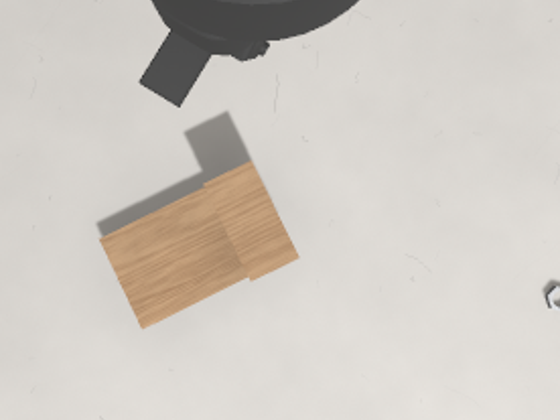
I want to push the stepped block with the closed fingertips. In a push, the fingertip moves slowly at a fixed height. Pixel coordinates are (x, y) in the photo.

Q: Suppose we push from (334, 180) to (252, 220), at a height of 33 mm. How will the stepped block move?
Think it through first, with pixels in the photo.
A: In the photo, it goes mostly left.
The center of mass is at (220, 235).
The push's line passes through the center of mass.
Pushing left, through the center of mass, slides it with almost no turn.
Answer: It slides along with almost no turn.
